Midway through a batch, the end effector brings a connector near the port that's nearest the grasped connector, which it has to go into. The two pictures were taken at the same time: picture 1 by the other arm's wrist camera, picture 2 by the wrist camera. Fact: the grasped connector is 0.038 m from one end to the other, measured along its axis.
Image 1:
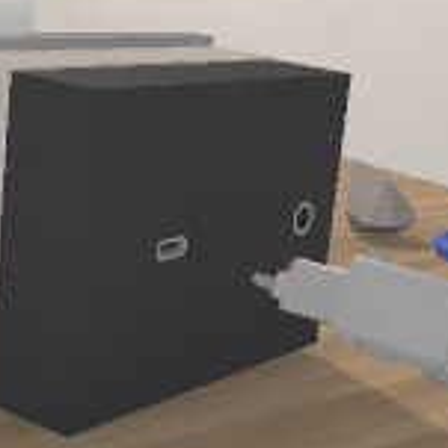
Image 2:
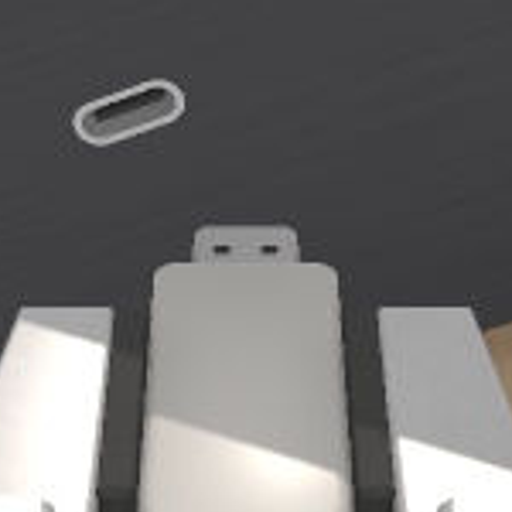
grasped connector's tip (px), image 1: (261, 280)
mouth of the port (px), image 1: (171, 248)
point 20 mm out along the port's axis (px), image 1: (246, 270)
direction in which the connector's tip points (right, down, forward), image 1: [-0.81, -0.22, 0.54]
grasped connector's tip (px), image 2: (245, 237)
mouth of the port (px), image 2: (128, 112)
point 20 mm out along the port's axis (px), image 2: (114, 248)
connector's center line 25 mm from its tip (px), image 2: (245, 456)
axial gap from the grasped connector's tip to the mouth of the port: 18.0 mm
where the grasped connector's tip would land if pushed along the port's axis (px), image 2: (245, 116)
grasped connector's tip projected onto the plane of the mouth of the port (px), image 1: (196, 261)
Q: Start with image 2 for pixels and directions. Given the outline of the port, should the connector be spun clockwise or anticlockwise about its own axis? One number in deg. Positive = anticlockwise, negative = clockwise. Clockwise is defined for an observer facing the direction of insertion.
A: 23
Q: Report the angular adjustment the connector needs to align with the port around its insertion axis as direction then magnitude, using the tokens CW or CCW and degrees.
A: CCW 23
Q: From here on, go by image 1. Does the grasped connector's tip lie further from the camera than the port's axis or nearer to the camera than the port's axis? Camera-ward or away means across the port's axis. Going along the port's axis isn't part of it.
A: further
